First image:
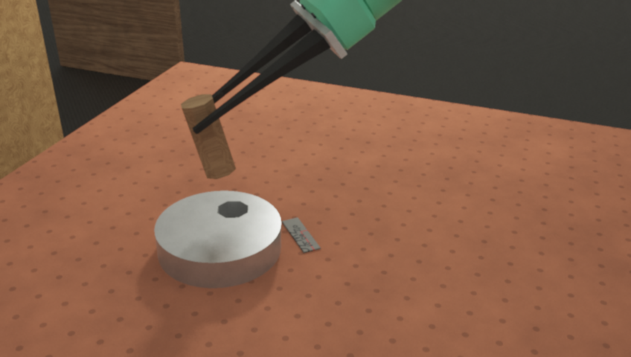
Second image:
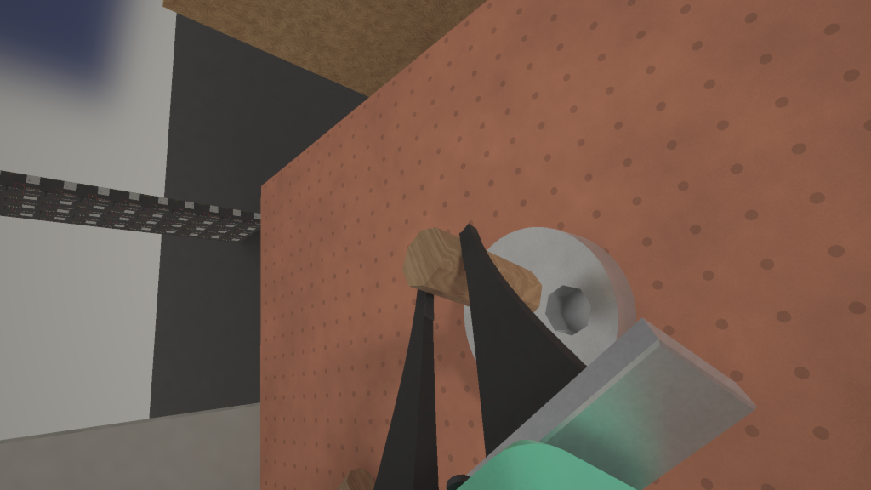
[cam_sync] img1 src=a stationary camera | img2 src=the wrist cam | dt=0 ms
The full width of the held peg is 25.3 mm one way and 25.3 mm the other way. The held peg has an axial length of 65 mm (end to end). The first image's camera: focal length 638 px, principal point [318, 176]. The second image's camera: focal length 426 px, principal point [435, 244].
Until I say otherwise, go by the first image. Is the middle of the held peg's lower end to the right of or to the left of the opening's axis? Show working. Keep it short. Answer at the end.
Leading end at [220, 170], opening at [232, 209]
Gap along the axis ≈ 39.0 mm
Pushed straight in, it lands at [223, 209]
Its miss has a component of 9.5 px to the left
Scale that way ≈ 1.16 px/mm
Offset = 9.5 / 1.16 = 8.2 mm
Answer: Left
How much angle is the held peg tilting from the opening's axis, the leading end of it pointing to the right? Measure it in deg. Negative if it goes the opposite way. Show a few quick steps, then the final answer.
Leading end at [220, 170]
50 mm back along its center line: [202, 117]
If it were straight, that would be at [217, 116]
The difference has a component of 15.1 px to the left
At about 1.27 px/mm, that's 15.1 / 1.27 = 11.9 mm
Its back end leans asin(11.9 / 50) = 14° that way, so its leading end points to the right
Answer: 14
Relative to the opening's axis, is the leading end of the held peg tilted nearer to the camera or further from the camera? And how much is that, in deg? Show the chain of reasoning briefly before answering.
If it were straight, the held peg would be seen about 60° from end-on
It's seen about 64° from end-on
Its back end leans 64 - 60 = 4° further from the camera, so its leading end points nearer to the camera
Answer: 4° nearer
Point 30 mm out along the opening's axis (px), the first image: [231, 179]
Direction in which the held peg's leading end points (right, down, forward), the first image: [0.22, 0.85, 0.48]
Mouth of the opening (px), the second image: [567, 310]
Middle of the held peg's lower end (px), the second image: [520, 296]
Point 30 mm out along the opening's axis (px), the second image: [538, 309]
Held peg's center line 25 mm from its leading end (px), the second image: [486, 282]
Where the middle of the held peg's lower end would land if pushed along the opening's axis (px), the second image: [559, 298]
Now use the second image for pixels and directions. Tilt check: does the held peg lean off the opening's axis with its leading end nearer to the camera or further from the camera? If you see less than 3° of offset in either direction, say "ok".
Nearer
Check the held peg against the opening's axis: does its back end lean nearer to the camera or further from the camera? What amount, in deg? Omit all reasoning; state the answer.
6° further
